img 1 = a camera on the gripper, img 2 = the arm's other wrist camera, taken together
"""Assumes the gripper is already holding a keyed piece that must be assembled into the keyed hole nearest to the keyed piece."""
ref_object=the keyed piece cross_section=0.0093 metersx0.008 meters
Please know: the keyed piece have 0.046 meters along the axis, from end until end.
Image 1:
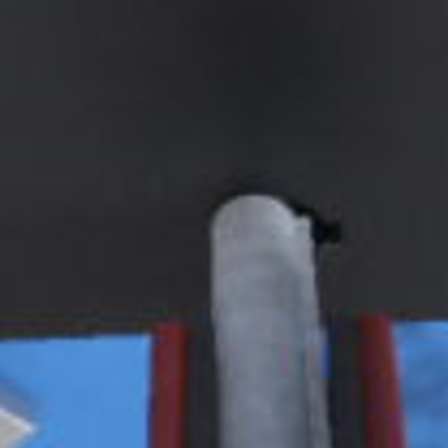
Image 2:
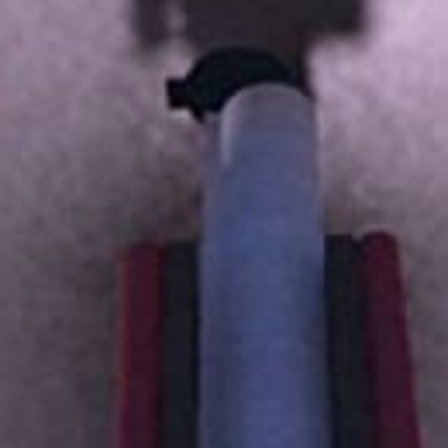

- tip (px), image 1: [253, 228]
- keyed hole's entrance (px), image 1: [279, 237]
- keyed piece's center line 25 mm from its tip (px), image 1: [264, 422]
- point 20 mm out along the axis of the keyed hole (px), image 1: [288, 387]
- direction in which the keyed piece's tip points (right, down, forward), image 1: [0.02, -0.74, 0.68]
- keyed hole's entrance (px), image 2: [237, 91]
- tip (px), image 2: [269, 121]
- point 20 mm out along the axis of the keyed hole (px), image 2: [240, 260]
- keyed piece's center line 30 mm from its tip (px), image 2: [274, 393]
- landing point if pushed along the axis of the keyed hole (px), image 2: [268, 112]
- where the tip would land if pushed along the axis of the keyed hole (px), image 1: [253, 220]
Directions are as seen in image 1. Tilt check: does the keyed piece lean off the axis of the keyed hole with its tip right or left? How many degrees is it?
left, 1°
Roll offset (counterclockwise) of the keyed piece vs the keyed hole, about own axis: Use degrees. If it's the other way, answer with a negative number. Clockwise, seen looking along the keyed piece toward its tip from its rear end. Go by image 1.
0
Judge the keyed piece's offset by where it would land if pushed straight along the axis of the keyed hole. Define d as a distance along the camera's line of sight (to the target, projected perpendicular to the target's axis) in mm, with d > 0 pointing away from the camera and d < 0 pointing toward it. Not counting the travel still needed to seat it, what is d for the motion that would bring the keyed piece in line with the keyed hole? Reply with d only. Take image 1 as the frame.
2
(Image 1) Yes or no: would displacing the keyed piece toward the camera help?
No
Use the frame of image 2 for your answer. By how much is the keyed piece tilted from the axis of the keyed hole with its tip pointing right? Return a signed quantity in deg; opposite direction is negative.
1
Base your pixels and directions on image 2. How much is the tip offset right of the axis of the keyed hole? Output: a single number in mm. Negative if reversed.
3
